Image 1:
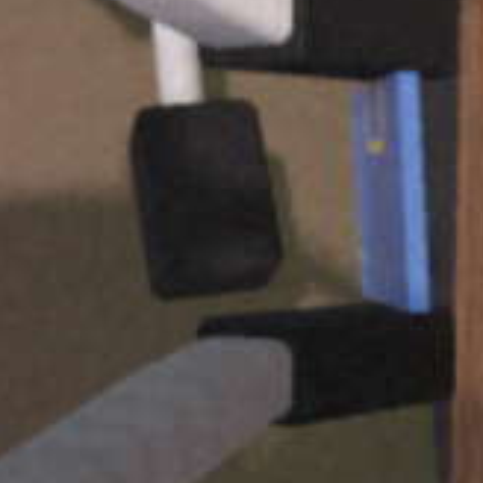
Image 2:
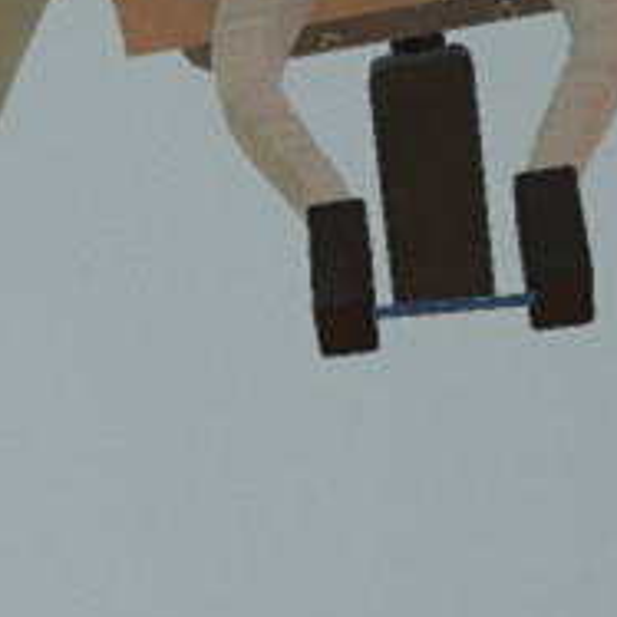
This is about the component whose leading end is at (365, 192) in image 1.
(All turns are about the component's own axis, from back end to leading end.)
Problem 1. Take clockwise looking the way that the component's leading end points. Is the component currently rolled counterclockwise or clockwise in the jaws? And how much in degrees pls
3° counterclockwise

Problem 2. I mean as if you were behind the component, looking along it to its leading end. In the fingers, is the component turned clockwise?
No

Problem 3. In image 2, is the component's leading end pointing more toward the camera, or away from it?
Toward
